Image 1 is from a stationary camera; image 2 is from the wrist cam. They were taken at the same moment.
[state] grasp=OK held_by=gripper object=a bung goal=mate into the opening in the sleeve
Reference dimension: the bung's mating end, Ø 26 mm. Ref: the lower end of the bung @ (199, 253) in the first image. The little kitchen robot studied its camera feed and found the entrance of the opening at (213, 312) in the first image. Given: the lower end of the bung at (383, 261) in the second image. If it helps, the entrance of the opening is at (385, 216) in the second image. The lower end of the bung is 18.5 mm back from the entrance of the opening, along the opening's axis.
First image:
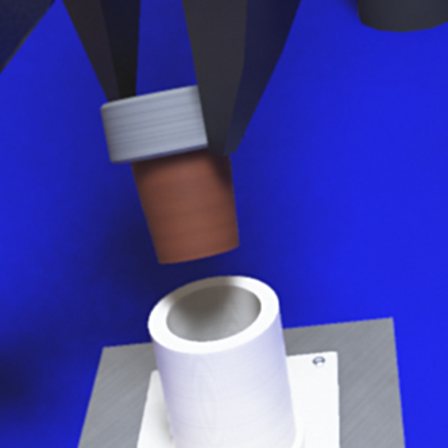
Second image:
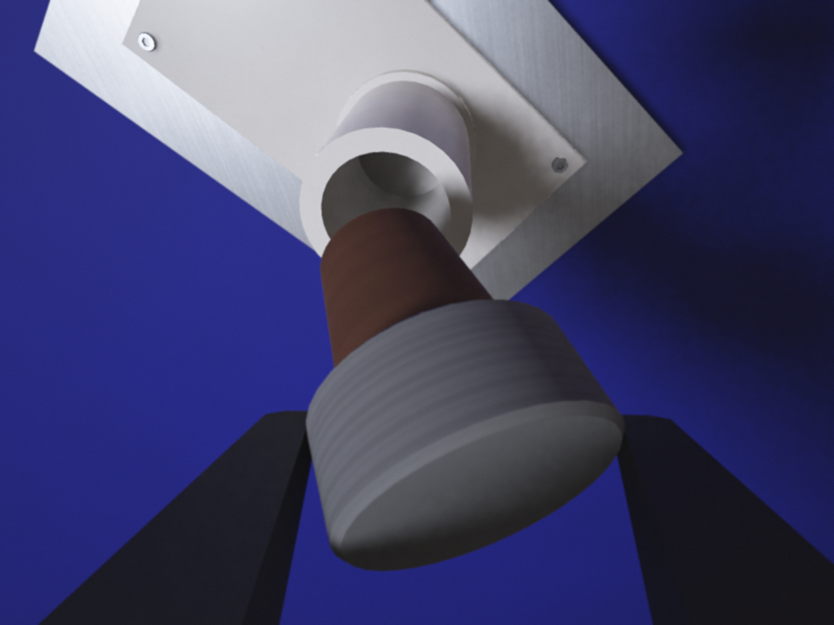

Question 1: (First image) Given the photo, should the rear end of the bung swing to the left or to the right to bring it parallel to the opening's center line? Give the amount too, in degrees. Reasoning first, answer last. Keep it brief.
Tip at (199, 253)
30 mm back along its center line: (177, 144)
If it were straight, that would be at (181, 156)
The difference has a component of 2.0 px to the left
At about 3.85 px/mm, that's 2.0 / 3.85 = 0.5 mm
Its rear end leans asin(0.5 / 30) = 1° that way, so its tip points to the right
So: 1 deg right
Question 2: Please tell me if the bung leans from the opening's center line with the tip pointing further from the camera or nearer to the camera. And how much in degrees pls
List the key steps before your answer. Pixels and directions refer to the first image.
If it were straight, the bung would be seen about 59° from end-on
It's seen about 84° from end-on
Its rear end leans 84 - 59 = 25° further from the camera, so its tip points nearer to the camera
So: 25 deg nearer
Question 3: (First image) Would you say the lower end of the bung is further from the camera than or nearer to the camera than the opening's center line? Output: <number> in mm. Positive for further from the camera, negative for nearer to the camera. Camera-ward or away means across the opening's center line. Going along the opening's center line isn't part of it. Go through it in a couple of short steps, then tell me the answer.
The first image: tip at (199, 253), opening at (213, 312)
The second image: tip at (383, 261), opening at (385, 216)
Let g be the gap along the axis, d the offset away from the first image's camera, and s the offset to the right in the first image
s ≈ -1.0 mm
In the first image it looks 16.2 mm out along the axis: 0.83 g + 0.56 d = 16.2
In the second image it looks 1.8 mm across the axis (right is positive): 0.98 d - 0.22 s = 1.8
Solving: g = 18.4 mm, d = 1.6 mm
So: 1.6
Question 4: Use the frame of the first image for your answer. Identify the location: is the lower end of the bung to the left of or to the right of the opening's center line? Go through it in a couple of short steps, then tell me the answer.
Tip at (199, 253), opening at (213, 312)
Gap along the axis ≈ 18.5 mm
Pushed straight in, it lands at (209, 310)
Its miss has a component of 3.8 px to the left
Scale that way ≈ 3.69 px/mm
Offset = 3.8 / 3.69 = 1.0 mm
So: left
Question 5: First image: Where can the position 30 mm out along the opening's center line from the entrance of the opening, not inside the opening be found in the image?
(197, 219)
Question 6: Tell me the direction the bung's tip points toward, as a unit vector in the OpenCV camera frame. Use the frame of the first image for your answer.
[0.19, 0.98, 0.01]
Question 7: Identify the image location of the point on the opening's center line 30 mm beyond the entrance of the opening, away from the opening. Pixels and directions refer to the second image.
(361, 298)
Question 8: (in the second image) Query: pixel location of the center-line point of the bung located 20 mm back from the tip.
(420, 347)
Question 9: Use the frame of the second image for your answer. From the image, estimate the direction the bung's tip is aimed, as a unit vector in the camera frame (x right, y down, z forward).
[-0.33, -0.70, 0.64]
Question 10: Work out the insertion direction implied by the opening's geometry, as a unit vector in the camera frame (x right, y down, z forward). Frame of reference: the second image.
[0.06, -0.57, 0.82]
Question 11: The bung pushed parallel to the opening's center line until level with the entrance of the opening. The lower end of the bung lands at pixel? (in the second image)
(394, 216)
